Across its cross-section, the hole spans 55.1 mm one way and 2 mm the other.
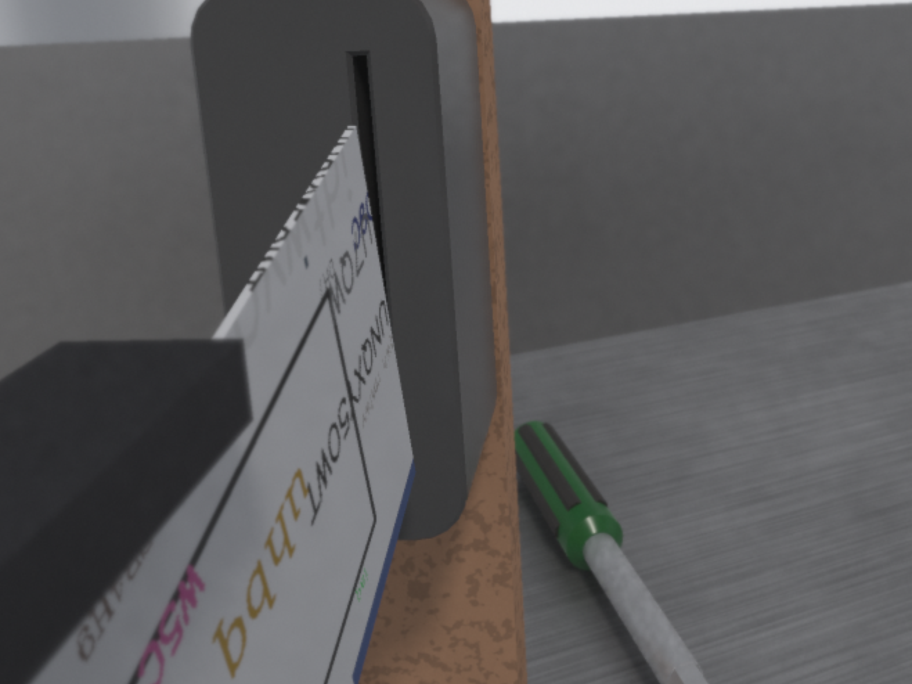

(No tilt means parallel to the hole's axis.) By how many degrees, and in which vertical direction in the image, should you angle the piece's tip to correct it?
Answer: 15° down
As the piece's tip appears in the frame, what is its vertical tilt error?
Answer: Tip tilted up
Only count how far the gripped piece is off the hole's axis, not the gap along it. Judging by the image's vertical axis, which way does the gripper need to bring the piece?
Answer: Up
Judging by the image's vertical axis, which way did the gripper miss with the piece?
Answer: Down
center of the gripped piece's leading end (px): [385, 316]
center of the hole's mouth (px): [374, 248]
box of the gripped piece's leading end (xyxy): [350, 135, 414, 463]
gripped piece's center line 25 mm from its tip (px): [333, 452]
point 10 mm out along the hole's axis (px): [355, 268]
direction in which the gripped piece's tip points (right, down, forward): [0.03, -0.48, 0.88]
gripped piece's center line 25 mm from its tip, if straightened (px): [326, 399]
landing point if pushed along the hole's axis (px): [411, 279]
